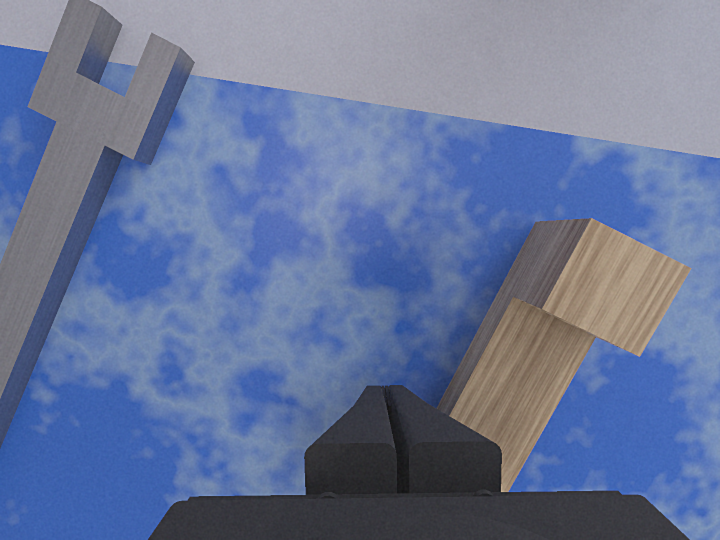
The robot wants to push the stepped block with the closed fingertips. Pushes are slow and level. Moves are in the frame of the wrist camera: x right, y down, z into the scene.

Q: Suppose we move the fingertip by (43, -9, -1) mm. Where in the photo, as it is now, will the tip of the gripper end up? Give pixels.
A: (487, 384)

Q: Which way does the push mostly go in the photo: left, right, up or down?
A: right

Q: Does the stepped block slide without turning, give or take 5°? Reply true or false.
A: false

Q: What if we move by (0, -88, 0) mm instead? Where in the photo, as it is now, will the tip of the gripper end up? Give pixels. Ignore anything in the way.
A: (384, 195)
